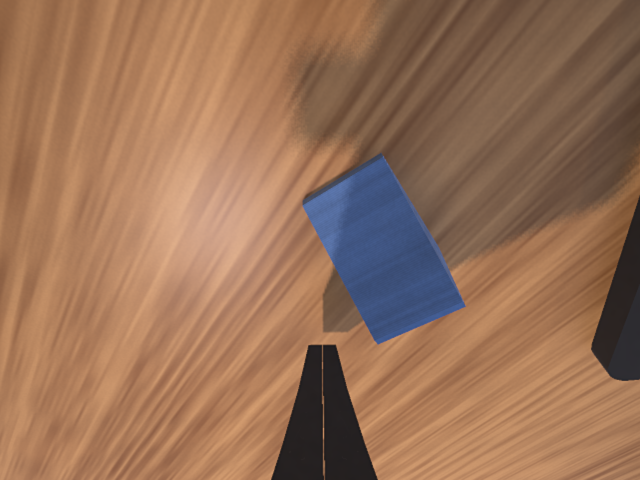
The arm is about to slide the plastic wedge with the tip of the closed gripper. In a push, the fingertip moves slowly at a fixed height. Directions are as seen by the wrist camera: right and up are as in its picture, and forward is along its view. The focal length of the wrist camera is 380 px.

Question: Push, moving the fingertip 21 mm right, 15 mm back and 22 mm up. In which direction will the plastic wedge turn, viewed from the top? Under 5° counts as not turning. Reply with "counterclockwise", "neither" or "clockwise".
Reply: counterclockwise

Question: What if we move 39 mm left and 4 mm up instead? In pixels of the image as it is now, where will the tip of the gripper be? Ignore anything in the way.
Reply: (202, 345)

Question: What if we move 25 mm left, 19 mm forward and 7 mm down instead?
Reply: (255, 361)

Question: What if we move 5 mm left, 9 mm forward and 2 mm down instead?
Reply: (308, 355)

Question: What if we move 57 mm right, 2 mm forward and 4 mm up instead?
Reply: (493, 346)
